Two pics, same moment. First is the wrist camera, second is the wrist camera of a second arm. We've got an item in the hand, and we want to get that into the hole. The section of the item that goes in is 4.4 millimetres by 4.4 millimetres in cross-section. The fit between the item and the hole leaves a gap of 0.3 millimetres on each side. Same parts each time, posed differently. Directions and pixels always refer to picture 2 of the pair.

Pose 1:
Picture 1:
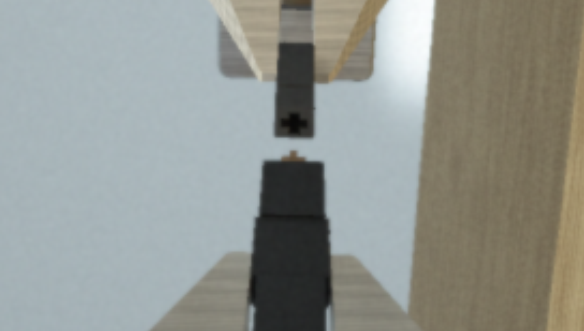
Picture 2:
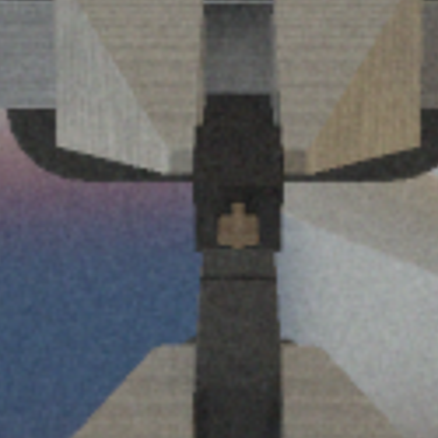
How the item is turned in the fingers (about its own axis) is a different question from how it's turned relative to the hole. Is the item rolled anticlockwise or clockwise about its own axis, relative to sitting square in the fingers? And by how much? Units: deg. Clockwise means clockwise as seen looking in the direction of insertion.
0°
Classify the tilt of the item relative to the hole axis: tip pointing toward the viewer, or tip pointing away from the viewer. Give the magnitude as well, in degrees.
0°
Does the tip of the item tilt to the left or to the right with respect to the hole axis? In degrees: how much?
0°
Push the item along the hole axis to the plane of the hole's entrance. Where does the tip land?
(238,281)
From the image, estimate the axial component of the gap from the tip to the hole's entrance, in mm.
10

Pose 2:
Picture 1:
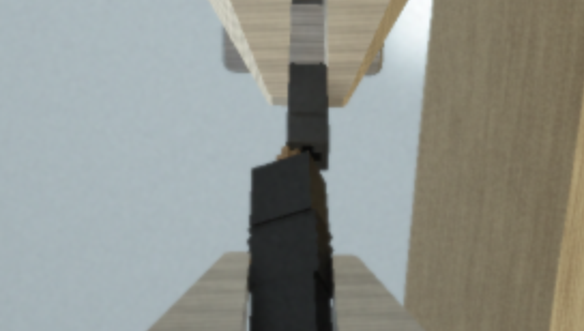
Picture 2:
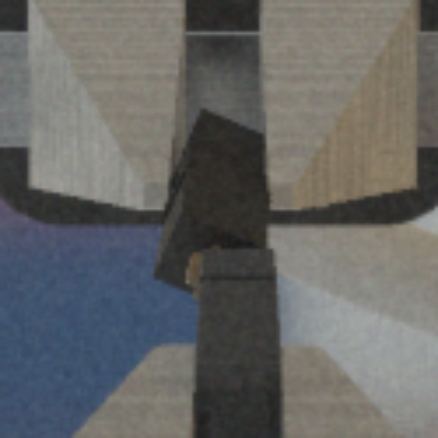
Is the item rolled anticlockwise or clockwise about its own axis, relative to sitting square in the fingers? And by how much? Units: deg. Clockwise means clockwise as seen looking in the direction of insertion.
23° anticlockwise
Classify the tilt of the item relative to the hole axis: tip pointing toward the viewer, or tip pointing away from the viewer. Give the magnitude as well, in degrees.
0°
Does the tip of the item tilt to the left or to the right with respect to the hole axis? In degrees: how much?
2° left
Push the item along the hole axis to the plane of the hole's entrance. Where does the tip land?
(206,287)
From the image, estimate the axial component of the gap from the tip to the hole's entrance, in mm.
0

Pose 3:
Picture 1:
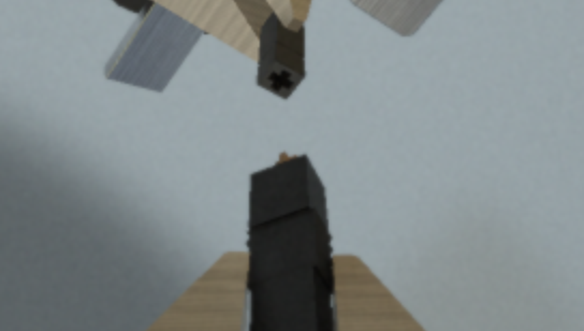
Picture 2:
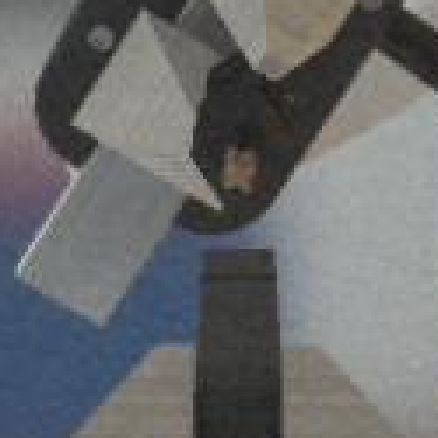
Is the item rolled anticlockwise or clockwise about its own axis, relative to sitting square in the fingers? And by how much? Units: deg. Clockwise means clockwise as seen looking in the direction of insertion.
25° anticlockwise
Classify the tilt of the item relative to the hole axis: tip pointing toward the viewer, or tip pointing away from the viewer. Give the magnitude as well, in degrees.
1° away
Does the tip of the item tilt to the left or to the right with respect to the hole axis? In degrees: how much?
2° left
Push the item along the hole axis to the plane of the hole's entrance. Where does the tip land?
(239,265)
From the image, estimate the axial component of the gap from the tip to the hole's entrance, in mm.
24

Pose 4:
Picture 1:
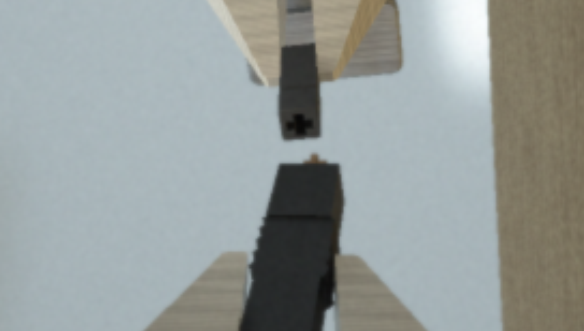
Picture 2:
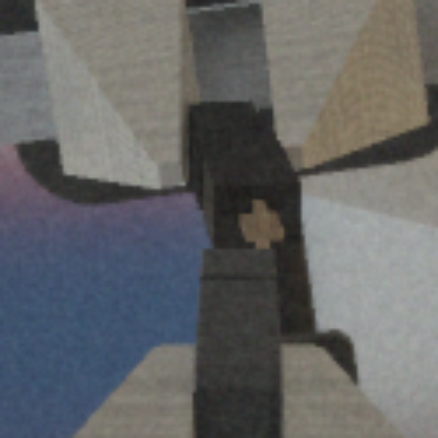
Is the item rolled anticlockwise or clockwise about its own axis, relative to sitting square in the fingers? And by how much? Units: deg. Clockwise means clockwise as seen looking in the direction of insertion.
9° anticlockwise
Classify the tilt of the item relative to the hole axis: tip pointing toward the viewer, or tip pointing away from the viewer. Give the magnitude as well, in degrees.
2° toward
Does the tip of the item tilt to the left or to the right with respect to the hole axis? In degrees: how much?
8° right
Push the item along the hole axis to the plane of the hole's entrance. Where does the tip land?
(267,280)
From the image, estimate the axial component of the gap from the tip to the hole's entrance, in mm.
11

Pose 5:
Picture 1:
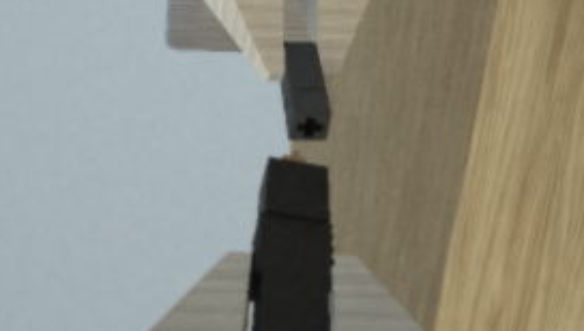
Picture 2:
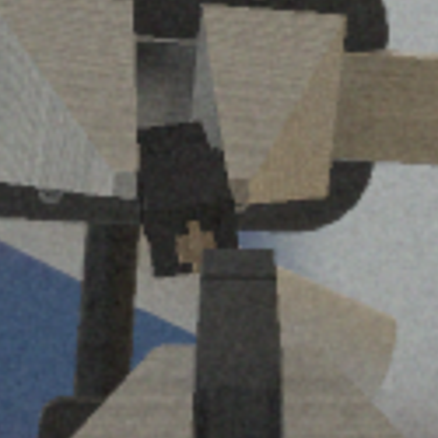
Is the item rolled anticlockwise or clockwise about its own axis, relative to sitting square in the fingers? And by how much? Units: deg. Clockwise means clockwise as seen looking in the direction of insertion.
11° clockwise
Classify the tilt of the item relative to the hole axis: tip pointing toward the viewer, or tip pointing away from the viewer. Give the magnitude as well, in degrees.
4° toward
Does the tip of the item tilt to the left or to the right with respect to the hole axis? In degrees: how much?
8° right
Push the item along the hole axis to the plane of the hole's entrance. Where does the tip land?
(195,301)
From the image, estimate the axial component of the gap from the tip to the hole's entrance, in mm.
10
